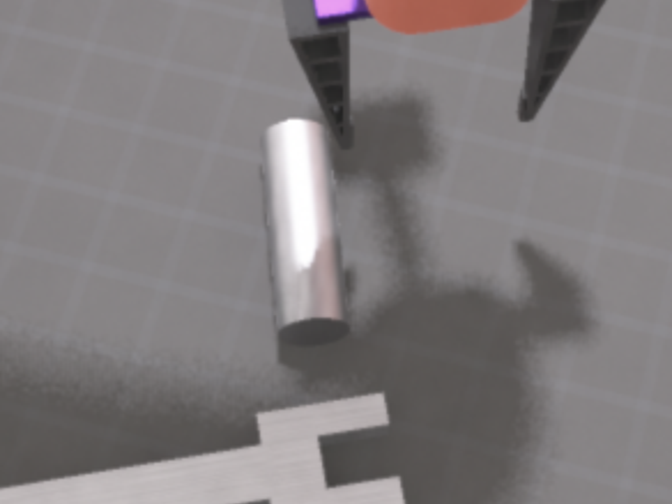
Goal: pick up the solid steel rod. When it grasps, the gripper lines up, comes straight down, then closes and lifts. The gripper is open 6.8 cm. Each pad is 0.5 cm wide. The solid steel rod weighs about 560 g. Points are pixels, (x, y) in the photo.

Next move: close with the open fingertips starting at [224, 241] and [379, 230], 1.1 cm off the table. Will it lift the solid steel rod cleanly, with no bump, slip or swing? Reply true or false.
true
